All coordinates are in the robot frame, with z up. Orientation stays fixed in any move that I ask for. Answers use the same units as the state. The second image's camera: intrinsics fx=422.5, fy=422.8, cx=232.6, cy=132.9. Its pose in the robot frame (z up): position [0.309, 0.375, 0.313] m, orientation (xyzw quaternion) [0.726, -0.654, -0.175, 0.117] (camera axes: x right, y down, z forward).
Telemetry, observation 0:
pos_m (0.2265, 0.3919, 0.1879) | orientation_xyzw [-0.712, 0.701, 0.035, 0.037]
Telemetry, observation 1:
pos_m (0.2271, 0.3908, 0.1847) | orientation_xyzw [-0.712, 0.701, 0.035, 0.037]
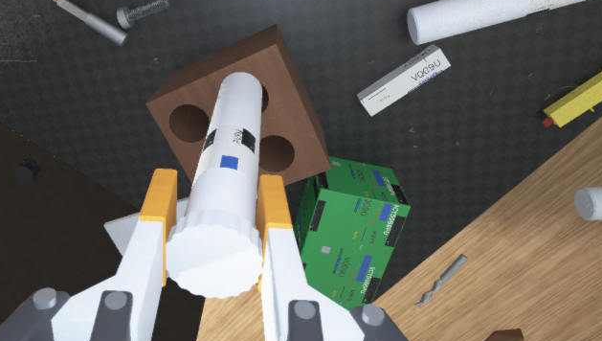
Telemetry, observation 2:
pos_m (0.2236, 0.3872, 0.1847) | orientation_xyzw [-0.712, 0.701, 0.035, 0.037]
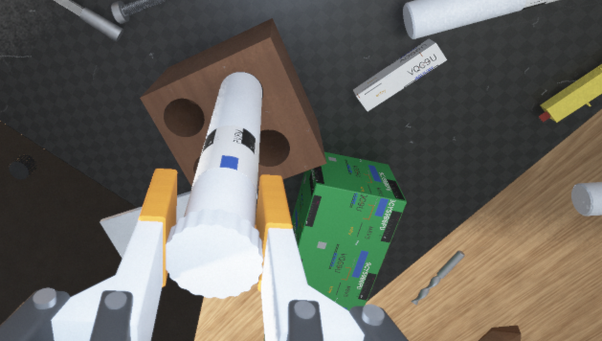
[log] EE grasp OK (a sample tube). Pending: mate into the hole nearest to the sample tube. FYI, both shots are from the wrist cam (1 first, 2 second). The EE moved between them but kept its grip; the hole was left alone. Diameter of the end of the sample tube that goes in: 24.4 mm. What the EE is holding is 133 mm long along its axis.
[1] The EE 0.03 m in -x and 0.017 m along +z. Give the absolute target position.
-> (0.1936, 0.3872, 0.2017)
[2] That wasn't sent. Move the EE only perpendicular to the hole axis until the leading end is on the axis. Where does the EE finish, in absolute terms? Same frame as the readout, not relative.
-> (0.2201, 0.3872, 0.1847)
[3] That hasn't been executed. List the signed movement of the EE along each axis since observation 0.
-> (-0.0029, -0.0047, -0.0032)
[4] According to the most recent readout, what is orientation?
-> [-0.712, 0.701, 0.035, 0.037]
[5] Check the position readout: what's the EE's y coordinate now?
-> 0.3872
